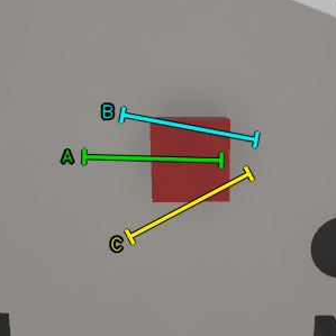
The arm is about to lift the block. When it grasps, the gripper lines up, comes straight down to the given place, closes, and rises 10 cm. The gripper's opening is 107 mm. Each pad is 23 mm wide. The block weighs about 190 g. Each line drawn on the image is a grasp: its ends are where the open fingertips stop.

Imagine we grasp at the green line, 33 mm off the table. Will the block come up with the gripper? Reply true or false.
false
